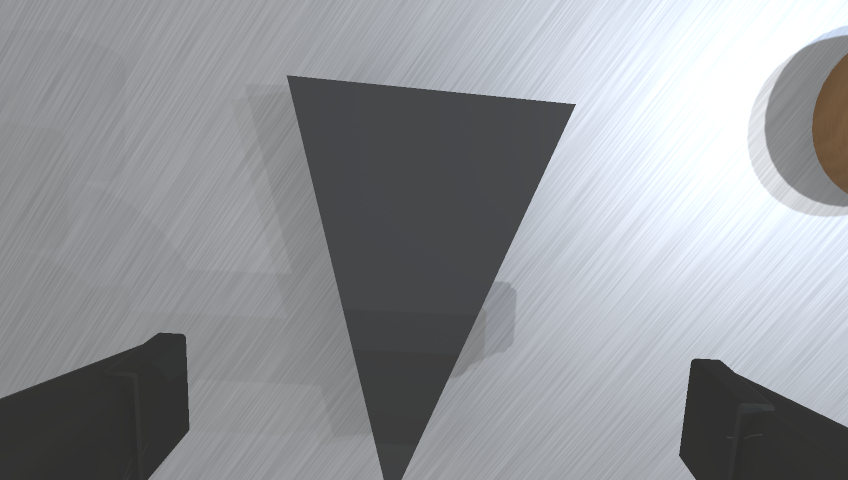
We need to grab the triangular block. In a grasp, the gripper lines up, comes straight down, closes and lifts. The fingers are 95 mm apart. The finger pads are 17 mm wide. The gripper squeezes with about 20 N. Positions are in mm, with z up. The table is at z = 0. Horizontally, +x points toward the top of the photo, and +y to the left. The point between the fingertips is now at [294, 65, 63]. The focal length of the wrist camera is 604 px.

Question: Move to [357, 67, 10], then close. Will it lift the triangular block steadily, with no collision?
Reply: Yes.
